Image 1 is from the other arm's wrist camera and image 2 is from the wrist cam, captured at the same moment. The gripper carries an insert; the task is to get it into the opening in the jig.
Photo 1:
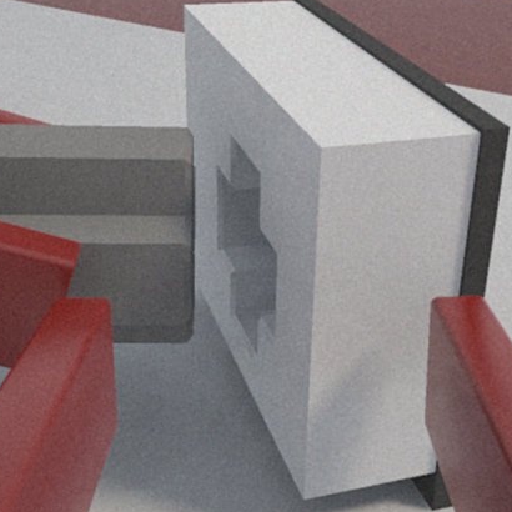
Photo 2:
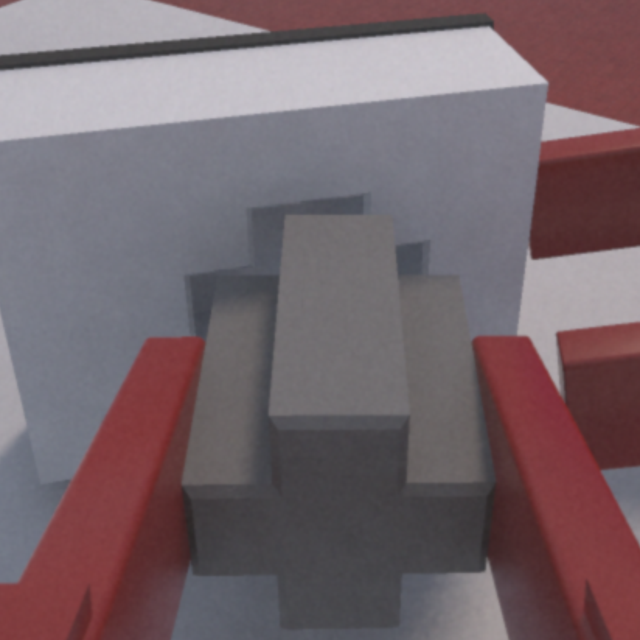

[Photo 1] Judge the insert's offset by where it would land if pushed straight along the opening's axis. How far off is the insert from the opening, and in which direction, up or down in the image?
4.3 mm up
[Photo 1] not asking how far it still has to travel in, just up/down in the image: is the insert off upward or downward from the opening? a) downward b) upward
b
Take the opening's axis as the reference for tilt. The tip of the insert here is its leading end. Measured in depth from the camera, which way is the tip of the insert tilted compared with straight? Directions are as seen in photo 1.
Toward the camera
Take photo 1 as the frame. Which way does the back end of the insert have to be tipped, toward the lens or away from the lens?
Toward the lens
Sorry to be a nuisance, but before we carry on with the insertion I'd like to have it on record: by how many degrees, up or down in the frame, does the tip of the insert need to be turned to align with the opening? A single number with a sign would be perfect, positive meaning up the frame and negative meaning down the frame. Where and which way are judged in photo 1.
+7.1°
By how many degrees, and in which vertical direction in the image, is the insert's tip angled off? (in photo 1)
7.1° down
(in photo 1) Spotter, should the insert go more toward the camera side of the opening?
No
